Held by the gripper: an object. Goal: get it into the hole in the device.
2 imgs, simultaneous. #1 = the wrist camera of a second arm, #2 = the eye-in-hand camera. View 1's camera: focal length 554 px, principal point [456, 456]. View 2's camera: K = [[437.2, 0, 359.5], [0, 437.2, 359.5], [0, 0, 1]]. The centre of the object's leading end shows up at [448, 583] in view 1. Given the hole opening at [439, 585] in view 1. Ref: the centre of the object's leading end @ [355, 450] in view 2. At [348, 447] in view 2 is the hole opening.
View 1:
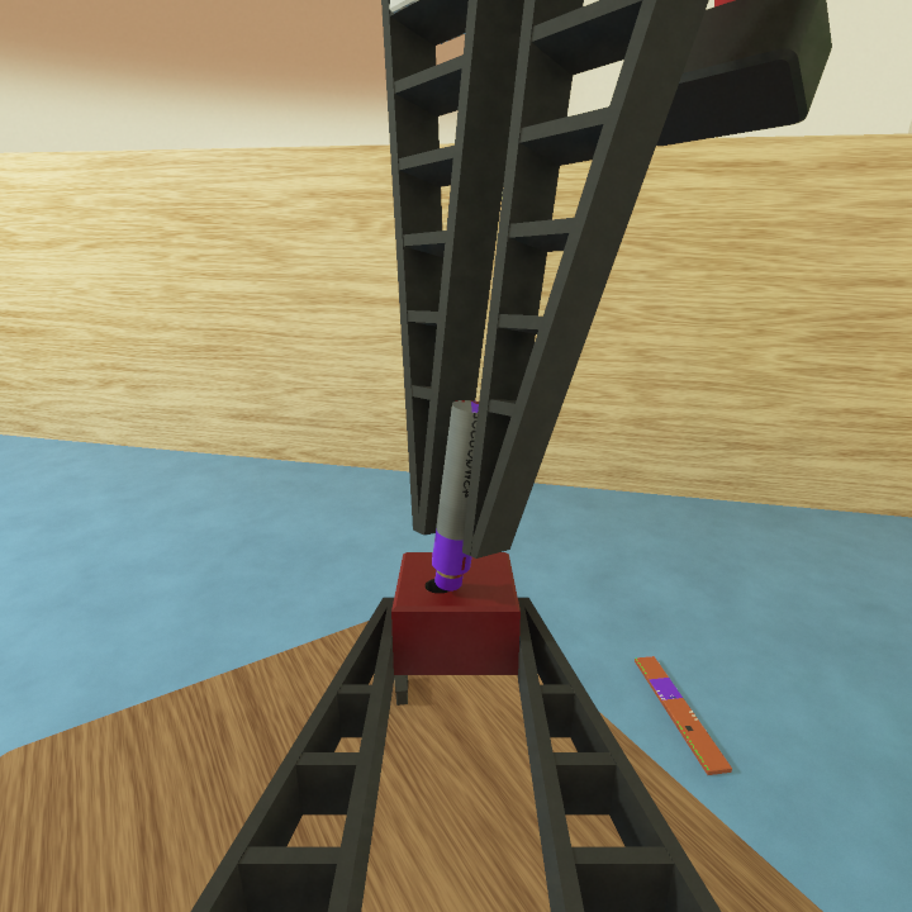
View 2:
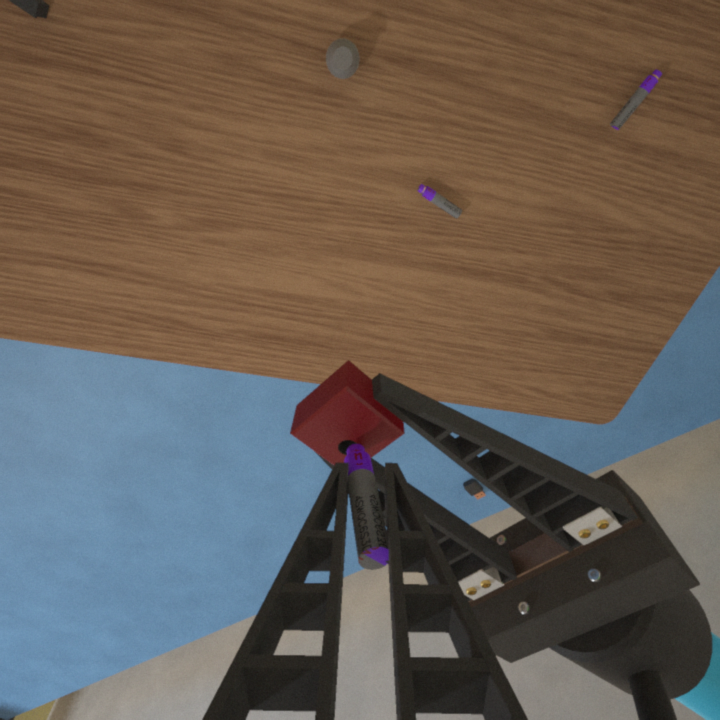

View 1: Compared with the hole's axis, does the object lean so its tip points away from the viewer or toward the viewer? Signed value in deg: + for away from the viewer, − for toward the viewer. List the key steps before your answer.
Tip at [448, 583]
30 mm back along its center line: [467, 453]
If it were straight, that would be at [447, 449]
The difference has a component of 3.4 px toward the viewer
At about 1.43 px/mm, that's 3.4 / 1.43 = 2.4 mm
Its rear end leans asin(2.4 / 30) = 5° that way, so its tip points away from the viewer
So: 5
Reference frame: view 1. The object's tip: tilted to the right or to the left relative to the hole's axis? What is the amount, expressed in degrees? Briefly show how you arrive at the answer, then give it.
Tip at [448, 583]
30 mm back along its center line: [467, 453]
If it were straight, that would be at [447, 449]
The difference has a component of 19.0 px to the right
At about 5.06 px/mm, that's 19.0 / 5.06 = 3.8 mm
Its rear end leans asin(3.8 / 30) = 7° that way, so its tip points to the left
So: Left, 7°
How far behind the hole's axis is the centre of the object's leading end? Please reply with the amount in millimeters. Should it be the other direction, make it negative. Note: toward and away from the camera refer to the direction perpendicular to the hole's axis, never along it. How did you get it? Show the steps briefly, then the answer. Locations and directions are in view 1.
View 1: tip at [448, 583], hole at [439, 585]
View 2: tip at [355, 450], hole at [348, 447]
Let g be the gap along the axis, d the offset away from view 1's camera, and s the offset to the right in view 1
s ≈ 1.8 mm
In view 1 it looks 0.5 mm out along the axis: 0.87 g + 0.5 d = 0.5
In view 2 it looks 0.8 mm out along the axis: 0.67 g - 0.48 d - 0.57 s = 0.8
Solving: g = 1.5 mm, d = -1.7 mm
So: -1.7
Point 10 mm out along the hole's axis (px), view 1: [439, 543]
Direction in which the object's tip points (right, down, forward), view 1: [-0.13, 0.92, 0.36]
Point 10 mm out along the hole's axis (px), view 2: [346, 470]
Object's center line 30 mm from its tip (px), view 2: [369, 526]
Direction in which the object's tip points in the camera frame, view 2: [-0.13, -0.48, 0.87]
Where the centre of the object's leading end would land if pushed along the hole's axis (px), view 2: [355, 447]
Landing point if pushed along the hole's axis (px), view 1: [448, 589]
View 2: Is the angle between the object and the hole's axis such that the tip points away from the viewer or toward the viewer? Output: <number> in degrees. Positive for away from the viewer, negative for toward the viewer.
3
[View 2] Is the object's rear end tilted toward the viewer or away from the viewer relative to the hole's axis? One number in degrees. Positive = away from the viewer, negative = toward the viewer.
-3
